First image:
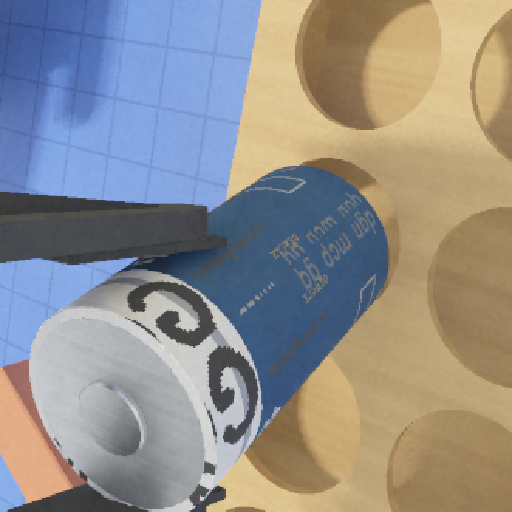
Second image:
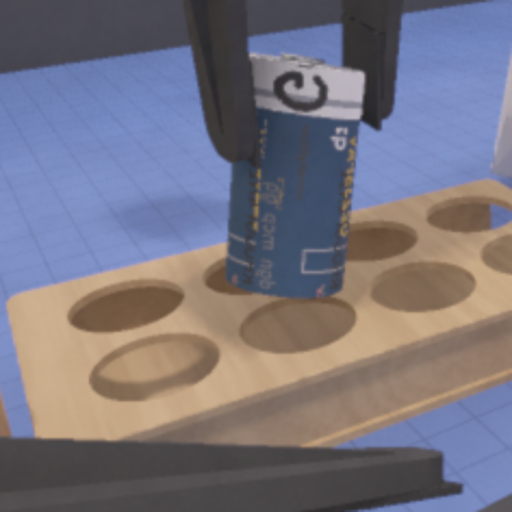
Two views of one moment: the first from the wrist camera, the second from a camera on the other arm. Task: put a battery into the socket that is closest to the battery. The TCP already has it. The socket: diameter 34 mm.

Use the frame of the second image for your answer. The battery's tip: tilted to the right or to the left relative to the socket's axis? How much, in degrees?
14° left
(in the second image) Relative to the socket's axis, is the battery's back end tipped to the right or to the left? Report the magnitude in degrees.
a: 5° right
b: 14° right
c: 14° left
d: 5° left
b
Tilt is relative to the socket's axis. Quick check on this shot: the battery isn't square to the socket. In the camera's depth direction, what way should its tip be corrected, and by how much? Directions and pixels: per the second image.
Away from the camera, 11°
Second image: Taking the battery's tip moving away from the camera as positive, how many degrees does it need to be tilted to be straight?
11°
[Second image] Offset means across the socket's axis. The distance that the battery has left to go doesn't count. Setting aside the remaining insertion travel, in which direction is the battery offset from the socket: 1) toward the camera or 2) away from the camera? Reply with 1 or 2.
2
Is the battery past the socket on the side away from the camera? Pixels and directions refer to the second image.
Yes
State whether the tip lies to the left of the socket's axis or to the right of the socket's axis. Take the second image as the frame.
Left
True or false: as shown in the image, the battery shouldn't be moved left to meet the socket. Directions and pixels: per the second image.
True
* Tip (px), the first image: (312, 242)
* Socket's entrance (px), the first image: (327, 237)
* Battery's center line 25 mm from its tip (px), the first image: (248, 299)
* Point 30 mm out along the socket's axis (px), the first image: (245, 251)
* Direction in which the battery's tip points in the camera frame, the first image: [0.50, -0.30, 0.82]
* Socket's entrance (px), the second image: (298, 322)
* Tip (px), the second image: (285, 282)
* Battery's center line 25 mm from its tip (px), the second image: (291, 196)
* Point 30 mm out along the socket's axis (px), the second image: (281, 228)
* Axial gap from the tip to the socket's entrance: 12.1 mm
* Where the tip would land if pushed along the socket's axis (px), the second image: (291, 318)
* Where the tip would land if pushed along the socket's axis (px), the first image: (341, 237)
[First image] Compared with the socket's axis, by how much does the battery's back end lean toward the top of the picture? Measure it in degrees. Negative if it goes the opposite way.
-17
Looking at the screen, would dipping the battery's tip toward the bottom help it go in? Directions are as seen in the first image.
Yes
